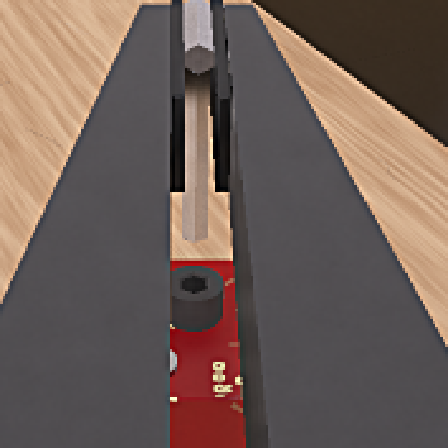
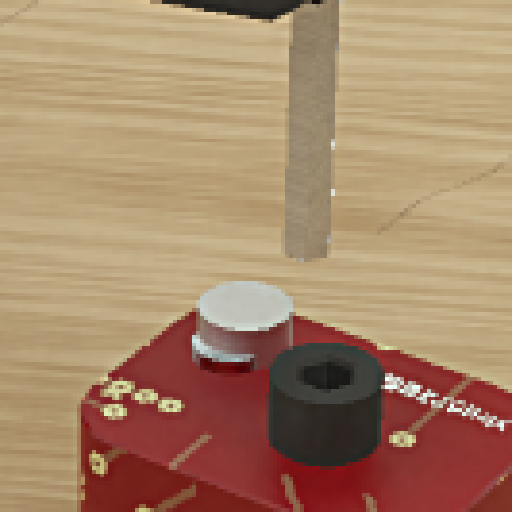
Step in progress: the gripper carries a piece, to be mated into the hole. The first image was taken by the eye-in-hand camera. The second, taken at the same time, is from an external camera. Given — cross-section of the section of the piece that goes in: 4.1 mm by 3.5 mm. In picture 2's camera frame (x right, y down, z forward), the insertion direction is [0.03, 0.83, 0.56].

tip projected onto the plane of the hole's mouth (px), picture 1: (193, 292)
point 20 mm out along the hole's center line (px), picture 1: (195, 171)
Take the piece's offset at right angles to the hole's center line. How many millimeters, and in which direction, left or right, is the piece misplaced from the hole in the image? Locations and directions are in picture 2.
2 mm, left
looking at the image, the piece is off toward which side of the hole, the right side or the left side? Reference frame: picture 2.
the left side
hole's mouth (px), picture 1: (193, 282)
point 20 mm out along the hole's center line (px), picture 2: (335, 149)
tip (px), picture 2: (306, 250)
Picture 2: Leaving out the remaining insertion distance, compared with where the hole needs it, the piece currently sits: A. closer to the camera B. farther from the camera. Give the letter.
B
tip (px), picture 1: (194, 235)
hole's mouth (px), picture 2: (326, 372)
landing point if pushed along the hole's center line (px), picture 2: (302, 363)
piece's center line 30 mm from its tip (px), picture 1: (196, 48)
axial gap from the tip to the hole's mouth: 10 mm
